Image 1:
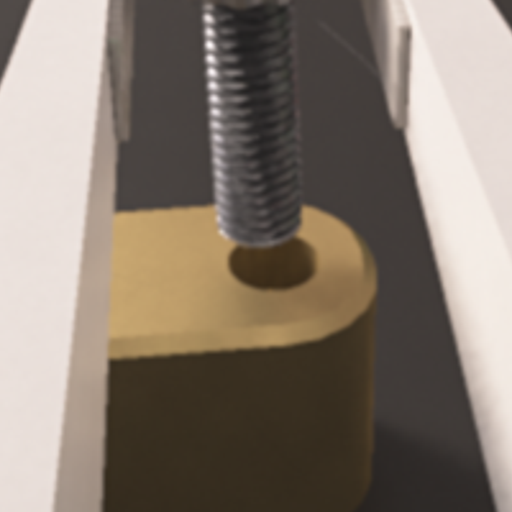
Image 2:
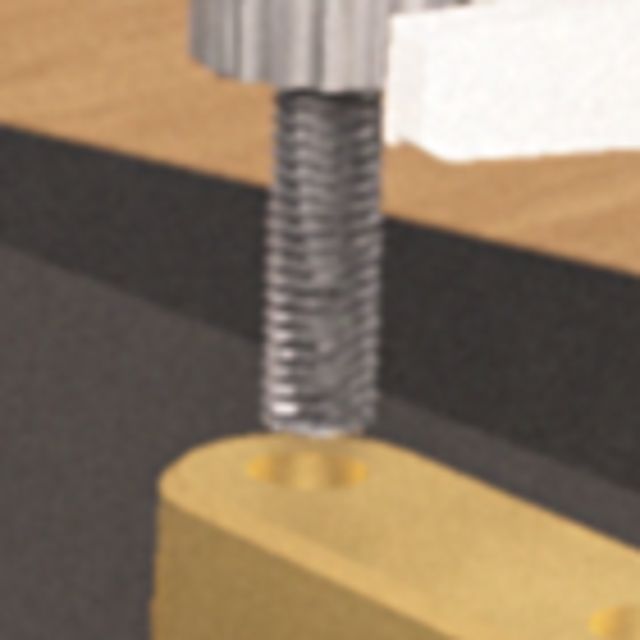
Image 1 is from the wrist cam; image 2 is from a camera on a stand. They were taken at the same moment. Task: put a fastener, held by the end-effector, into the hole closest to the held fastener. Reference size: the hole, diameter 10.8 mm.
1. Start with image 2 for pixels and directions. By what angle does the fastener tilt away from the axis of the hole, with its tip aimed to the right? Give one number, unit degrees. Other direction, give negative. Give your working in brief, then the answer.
Tip at (318, 420)
30 mm back along its center line: (329, 87)
If it were straight, that would be at (339, 83)
The difference has a component of 9.8 px to the left
At about 11.85 px/mm, that's 9.8 / 11.85 = 0.8 mm
Its back end leans asin(0.8 / 30) = 2° that way, so its tip points to the right
Answer: +2
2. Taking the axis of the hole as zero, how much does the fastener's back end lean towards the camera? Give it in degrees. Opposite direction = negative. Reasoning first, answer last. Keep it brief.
Tip at (318, 420)
30 mm back along its center line: (329, 87)
If it were straight, that would be at (339, 83)
The difference has a component of 3.9 px nearer to the camera
At about 2.78 px/mm, that's 3.9 / 2.78 = 1.4 mm
Its back end leans asin(1.4 / 30) = 3° that way, so its tip points further from the camera
Answer: +3
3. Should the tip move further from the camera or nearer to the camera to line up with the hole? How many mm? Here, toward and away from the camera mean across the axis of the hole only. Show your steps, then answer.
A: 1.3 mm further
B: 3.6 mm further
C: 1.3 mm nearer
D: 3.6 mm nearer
Image 2: tip at (318, 420), hole at (307, 470)
Image 1: tip at (260, 225), hole at (273, 261)
Let g be the gap along the axis, d the offset away from image 2's camera, and s the offset to the right in image 2
s ≈ 0.7 mm
In image 2 it looks 4.5 mm out along the axis: 0.95 g + 0.31 d = 4.5
In image 1 it looks -1.5 mm across the axis (right is positive): 0.84 d - 0.54 s = -1.5
Solving: g = 5.2 mm, d = -1.3 mm
Answer: A
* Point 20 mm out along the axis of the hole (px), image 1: (271, 115)
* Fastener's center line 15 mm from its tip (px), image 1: (254, 111)
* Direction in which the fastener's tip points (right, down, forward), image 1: [0.05, 0.90, 0.44]
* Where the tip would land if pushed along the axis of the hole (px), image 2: (314, 475)
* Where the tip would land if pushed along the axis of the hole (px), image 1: (260, 260)
